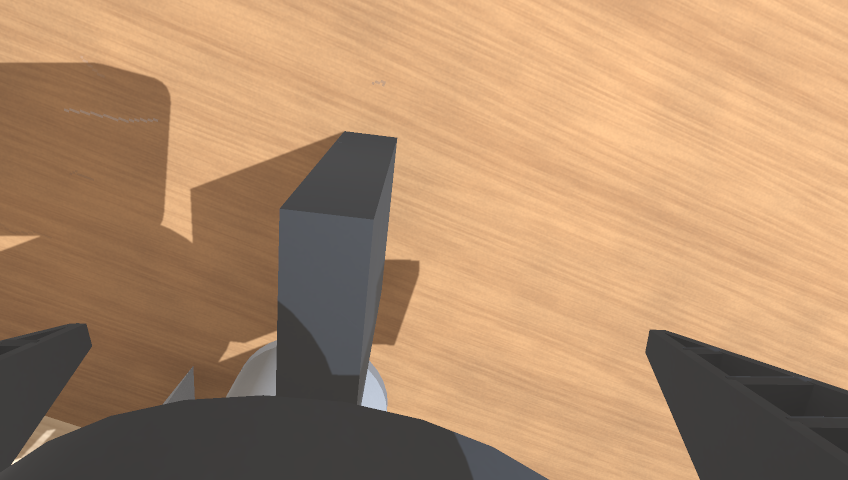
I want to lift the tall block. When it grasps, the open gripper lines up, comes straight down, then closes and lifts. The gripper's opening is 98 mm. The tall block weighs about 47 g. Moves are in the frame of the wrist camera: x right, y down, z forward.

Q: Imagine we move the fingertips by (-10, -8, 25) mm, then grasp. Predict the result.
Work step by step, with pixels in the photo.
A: Open fingertips: (117, 280) and (554, 285)
Their height above the table: 44 mm
Way in: clear.
The fingers overlap it by 26 mm from their tips.
Width at the pads: 16 mm
Once gripped, the pads press on it head-on.
Weight: about 47 g
Center of mass: (347, 263), 1 mm horizontally from the middle of where it's gripped
The pads can hold that.
Answer: It's held firmly, and lifts cleanly.
